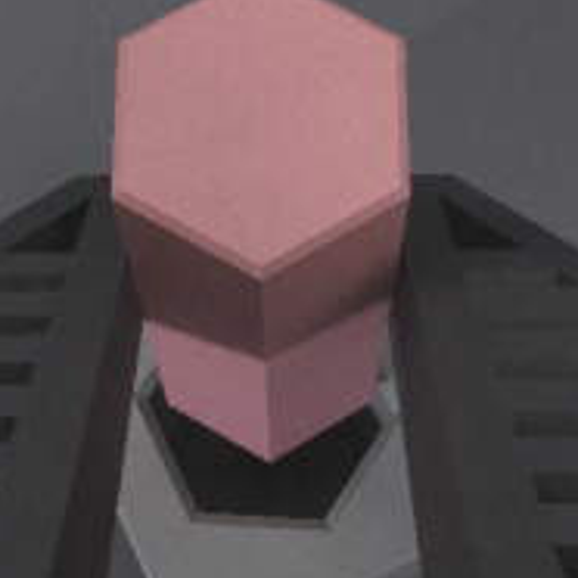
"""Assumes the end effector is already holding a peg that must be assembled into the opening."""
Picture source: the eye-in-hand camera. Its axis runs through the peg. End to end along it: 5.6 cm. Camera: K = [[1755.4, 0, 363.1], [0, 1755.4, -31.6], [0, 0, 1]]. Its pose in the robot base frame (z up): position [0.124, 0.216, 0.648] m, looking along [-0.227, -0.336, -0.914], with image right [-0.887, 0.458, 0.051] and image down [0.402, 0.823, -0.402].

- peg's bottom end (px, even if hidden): [270, 345]
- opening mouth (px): [269, 404]
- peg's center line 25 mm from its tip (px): [267, 263]
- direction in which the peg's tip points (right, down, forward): [-0.04, 0.45, 0.89]
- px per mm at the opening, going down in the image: 11.4
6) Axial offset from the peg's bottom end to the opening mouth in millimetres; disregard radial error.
Hard to tell from nearly end-on: about 0 to 12 mm. A look from the side would help.
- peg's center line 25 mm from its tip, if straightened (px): [271, 278]
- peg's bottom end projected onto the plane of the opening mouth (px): [270, 347]
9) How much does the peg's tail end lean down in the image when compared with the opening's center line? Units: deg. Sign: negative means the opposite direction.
-2.8
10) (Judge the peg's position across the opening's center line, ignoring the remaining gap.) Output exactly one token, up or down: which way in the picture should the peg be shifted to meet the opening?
down
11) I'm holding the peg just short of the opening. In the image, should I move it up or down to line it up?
down
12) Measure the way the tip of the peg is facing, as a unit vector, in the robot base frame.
[0.01, 0.05, -1.00]
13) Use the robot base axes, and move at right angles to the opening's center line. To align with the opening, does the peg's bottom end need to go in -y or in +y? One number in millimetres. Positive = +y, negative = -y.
4.5
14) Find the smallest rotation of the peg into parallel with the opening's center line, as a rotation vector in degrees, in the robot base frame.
[-3, 1, 0]
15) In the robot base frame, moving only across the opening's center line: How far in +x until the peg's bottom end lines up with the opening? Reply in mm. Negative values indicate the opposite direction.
2.3
